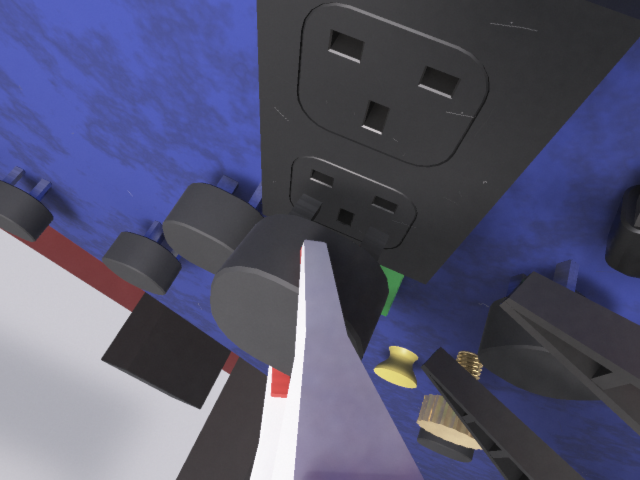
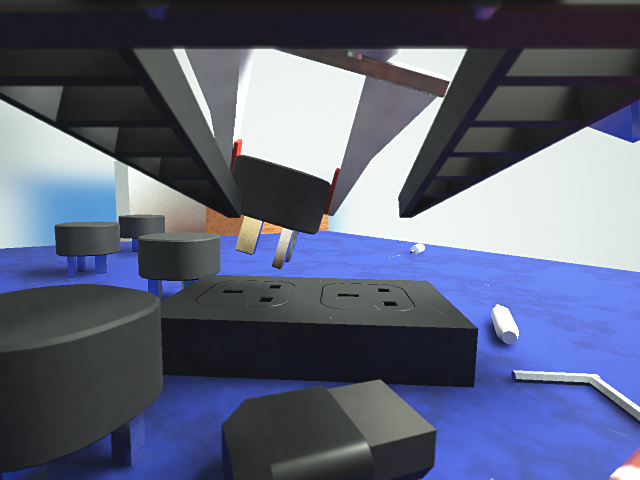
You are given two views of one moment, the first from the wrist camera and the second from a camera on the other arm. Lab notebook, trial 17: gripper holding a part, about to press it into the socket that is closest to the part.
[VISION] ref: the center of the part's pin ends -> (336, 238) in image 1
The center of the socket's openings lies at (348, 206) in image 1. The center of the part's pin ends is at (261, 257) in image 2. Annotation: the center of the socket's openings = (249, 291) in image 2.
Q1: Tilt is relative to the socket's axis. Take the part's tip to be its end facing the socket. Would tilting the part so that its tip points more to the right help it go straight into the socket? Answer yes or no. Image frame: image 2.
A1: yes
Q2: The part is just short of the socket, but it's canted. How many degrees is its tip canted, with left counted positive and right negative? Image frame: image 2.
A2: +16°
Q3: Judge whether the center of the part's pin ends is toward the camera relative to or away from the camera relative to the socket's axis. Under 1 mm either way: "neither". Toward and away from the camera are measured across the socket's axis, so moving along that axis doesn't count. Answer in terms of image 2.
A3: Toward
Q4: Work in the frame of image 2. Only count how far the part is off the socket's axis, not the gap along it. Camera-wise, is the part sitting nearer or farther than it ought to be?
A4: nearer
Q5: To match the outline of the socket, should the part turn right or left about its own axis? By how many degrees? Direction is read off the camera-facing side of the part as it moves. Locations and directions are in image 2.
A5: 1° right
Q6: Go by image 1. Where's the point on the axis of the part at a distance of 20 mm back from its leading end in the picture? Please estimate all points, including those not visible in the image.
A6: (310, 282)
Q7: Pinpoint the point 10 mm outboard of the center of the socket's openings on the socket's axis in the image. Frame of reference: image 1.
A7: (337, 230)
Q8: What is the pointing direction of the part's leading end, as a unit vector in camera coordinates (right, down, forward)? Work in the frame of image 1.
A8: [0.40, -0.64, 0.65]
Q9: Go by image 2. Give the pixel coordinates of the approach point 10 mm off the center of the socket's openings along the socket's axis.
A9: (249, 269)
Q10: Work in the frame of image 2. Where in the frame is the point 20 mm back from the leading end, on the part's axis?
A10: (273, 213)
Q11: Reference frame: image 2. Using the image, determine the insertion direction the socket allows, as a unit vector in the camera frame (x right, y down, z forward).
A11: [-0.02, 0.99, 0.12]
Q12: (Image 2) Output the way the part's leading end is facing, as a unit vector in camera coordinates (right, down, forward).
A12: [-0.29, 0.95, 0.08]
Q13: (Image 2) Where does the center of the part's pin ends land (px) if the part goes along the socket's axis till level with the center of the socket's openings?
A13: (261, 293)
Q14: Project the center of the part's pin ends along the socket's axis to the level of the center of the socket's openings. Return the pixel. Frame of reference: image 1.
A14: (354, 199)
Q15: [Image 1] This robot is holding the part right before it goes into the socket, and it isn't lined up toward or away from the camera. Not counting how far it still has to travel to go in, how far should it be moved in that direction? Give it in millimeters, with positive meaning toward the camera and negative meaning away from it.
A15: -5.7 mm
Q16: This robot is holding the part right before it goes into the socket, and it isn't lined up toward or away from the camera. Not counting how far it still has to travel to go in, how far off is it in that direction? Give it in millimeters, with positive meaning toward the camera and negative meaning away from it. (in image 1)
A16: +5.7 mm
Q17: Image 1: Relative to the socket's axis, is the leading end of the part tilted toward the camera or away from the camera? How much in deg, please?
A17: 15° away
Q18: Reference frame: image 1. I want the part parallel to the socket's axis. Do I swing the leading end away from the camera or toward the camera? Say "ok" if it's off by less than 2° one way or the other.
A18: Toward
